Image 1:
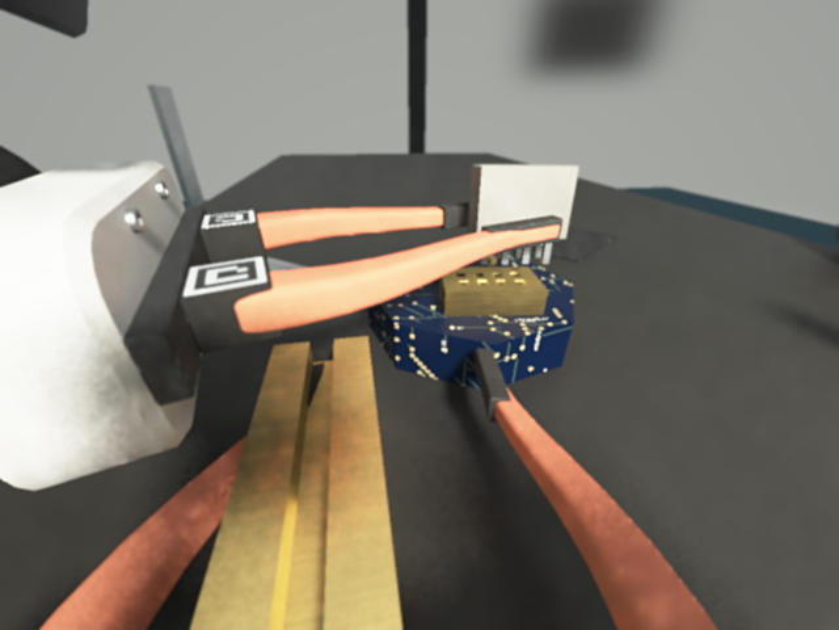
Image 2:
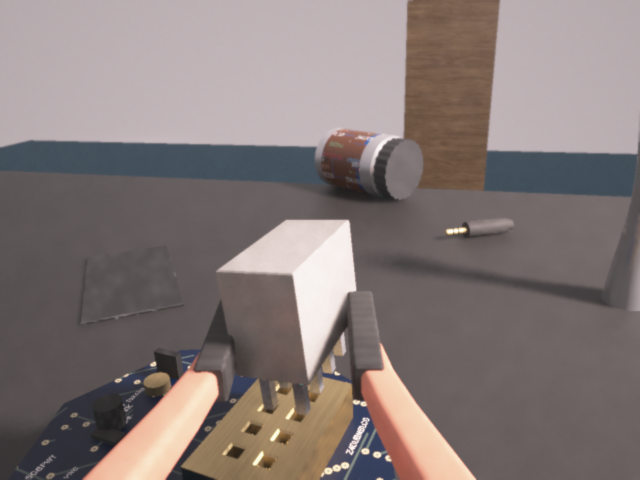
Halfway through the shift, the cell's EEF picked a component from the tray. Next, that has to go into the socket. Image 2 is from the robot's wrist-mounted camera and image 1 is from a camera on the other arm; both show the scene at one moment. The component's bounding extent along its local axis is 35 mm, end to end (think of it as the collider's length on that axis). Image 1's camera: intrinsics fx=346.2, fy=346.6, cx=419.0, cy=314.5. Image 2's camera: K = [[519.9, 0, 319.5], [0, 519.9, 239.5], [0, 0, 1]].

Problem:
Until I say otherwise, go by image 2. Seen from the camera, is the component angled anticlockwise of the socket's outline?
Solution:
Yes
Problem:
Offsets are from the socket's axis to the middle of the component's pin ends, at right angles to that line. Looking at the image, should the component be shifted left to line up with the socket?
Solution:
Yes
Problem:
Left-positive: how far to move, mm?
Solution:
8.6 mm
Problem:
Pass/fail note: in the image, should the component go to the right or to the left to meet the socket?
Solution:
To the left
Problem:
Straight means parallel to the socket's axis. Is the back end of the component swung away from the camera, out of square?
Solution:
Yes
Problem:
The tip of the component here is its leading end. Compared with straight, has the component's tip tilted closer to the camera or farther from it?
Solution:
Closer to the camera.
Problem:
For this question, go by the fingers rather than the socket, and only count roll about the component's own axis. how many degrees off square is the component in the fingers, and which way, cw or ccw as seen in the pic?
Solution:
21° cw
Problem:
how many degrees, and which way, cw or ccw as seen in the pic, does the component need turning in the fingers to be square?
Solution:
21° ccw
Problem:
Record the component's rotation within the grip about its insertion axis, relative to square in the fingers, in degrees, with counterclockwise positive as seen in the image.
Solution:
-21°
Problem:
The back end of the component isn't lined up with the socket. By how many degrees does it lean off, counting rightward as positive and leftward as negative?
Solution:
-5°
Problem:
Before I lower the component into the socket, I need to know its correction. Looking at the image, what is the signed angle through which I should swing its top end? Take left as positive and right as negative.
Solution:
-5°
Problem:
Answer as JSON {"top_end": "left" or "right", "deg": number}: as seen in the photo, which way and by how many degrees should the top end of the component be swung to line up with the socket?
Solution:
{"top_end": "right", "deg": 5}
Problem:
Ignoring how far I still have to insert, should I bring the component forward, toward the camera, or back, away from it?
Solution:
I should bring it forward.
